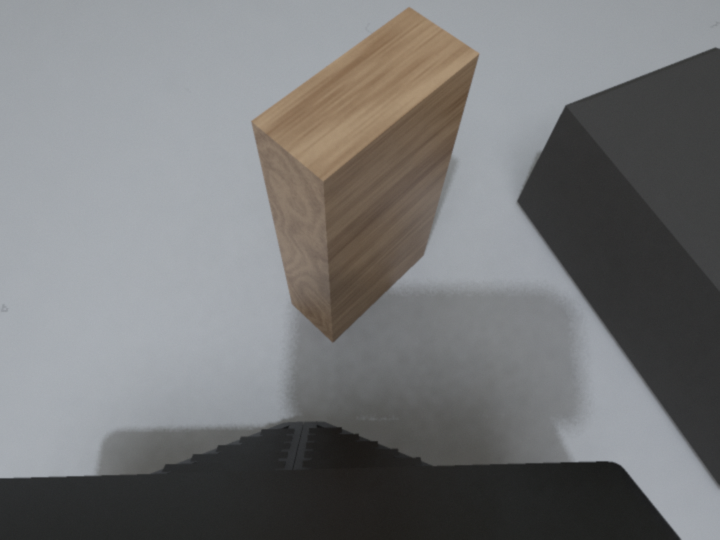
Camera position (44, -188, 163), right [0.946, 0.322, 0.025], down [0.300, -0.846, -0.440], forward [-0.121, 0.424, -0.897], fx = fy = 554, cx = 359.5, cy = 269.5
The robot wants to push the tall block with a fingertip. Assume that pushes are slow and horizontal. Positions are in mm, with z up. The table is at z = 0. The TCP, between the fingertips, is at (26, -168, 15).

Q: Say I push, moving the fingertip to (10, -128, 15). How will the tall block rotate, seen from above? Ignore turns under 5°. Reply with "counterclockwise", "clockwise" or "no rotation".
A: clockwise
